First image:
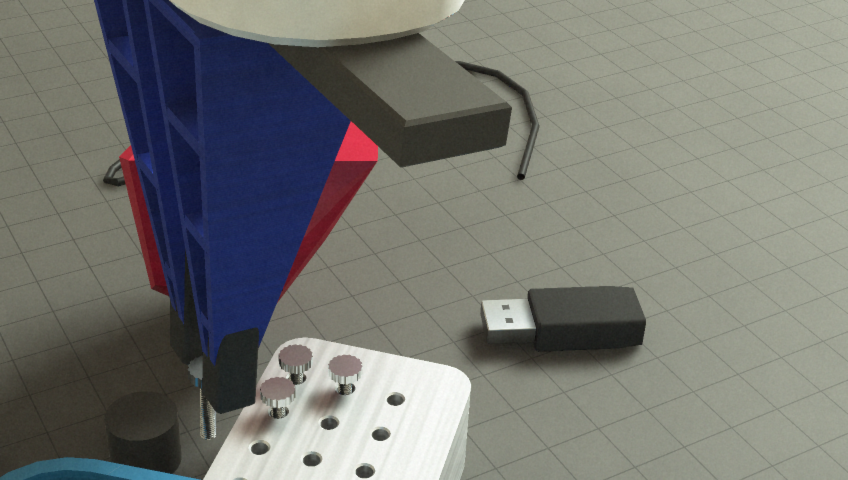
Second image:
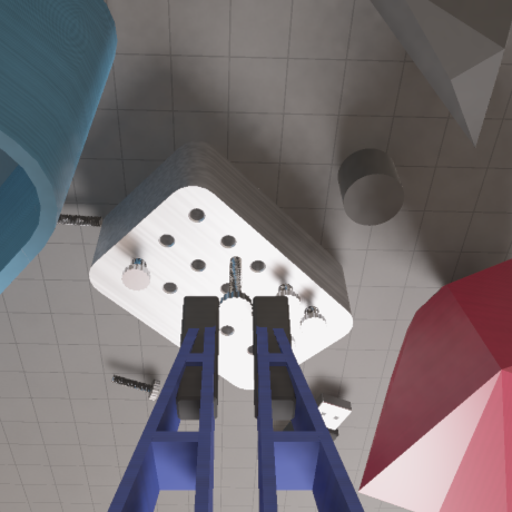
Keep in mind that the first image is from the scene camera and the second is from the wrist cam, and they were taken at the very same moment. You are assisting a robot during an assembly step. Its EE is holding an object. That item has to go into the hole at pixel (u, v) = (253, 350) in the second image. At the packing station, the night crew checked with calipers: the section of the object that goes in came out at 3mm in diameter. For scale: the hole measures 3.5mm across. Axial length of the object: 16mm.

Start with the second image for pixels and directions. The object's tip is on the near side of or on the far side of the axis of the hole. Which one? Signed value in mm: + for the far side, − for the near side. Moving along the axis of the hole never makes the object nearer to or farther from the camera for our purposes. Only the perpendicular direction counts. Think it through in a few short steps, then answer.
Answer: The second image: leading end at [235, 260], hole at [253, 350]
The first image: leading end at [208, 434], hole at [395, 398]
Let g be the gap along the axis, d the offset away from the second image's camera, and s the offset to the right in the second image
s ≈ -4.2 mm
In the second image it looks -20.8 mm out along the axis: 0.71 g + 0.7 d + 0.01 s = -20.8
In the first image it looks -34.4 mm across the axis (right is positive): 0.84 d - 0.54 s = -34.4
Solving: g = 13.8 mm, d = -43.7 mm
Answer: -43.7
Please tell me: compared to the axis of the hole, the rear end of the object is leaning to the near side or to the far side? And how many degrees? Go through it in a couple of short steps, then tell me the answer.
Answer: If it were straight, the object would be seen about 38° from end-on
It's seen about 41° from end-on
Its rear end leans 41 - 38 = 3° to the far side, so its leading end points to the near side
Answer: 3° to the far side
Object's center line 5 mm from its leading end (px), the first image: [208, 414]
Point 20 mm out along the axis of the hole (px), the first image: [397, 324]
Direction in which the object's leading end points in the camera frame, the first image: [-0.09, 0.83, 0.55]
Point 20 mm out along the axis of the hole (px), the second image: [255, 403]
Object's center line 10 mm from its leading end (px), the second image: [235, 290]
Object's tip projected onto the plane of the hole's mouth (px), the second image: [235, 225]
